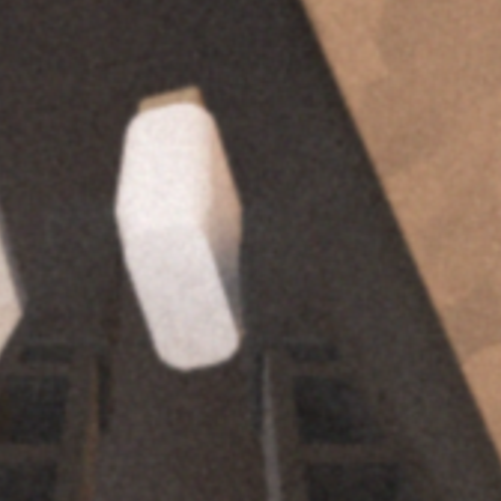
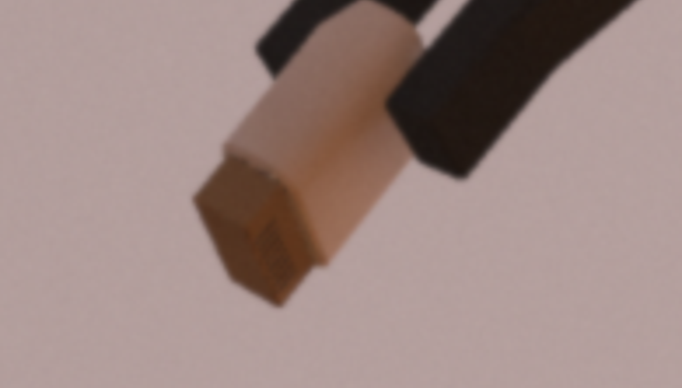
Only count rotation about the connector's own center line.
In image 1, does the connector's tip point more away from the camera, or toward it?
Away
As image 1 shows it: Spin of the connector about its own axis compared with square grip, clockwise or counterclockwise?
Counterclockwise
